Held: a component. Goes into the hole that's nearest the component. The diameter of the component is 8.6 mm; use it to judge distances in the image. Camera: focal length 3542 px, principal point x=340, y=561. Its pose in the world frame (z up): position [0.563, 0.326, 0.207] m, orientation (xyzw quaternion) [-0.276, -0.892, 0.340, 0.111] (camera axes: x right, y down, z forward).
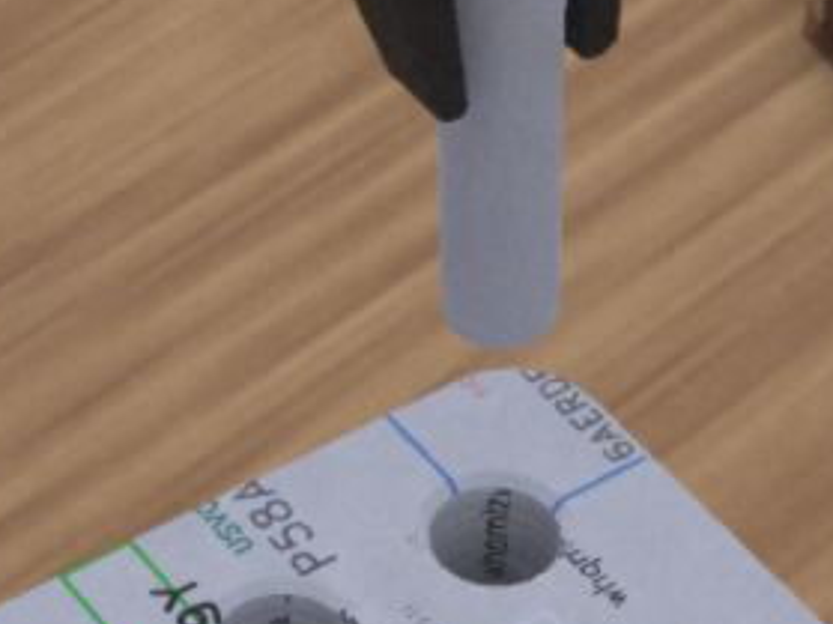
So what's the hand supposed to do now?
Tilt the component's top 2.4 degrees right and 5.8 degrees away from the camera, pivoting on its lower end. Move the component 1 mm right and 3 mm towards the camera. Then push it straight in.
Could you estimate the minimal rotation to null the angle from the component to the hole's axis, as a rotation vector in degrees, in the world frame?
[3, -6, 0]
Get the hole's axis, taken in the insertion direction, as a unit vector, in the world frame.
[0.00, 0.00, -1.00]
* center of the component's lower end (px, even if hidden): x=500, y=311
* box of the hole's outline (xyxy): [428, 479, 562, 578]
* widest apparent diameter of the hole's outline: 135 px
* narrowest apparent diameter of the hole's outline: 99 px
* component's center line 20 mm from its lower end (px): x=500, y=121
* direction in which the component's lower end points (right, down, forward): [0.04, 0.59, 0.81]
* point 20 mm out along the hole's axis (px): x=507, y=340
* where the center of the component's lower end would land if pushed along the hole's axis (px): x=489, y=498
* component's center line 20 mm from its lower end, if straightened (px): x=513, y=100
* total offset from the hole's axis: 3 mm
